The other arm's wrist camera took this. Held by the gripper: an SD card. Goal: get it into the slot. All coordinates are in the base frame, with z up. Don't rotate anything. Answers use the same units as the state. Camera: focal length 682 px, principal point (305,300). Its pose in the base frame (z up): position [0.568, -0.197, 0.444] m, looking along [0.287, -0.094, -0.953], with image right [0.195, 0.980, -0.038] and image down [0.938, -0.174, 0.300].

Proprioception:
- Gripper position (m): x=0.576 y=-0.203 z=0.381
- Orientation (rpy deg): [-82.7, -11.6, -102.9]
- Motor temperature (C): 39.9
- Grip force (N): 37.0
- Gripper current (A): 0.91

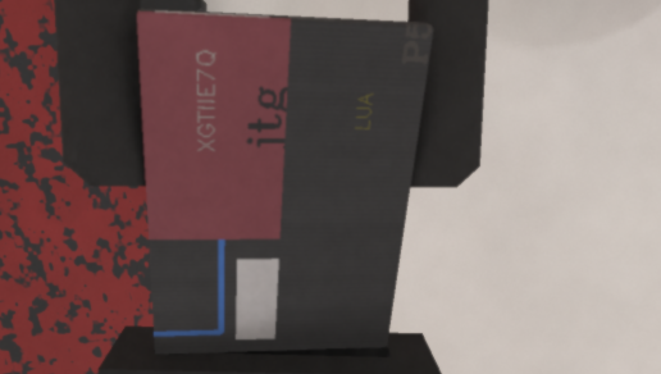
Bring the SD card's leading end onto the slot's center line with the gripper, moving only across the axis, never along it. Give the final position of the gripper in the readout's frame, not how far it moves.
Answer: x=0.576 y=-0.203 z=0.381
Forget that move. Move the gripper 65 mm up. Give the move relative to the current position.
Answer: x=0.000 y=0.000 z=0.065
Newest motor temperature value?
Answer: 39.9 C
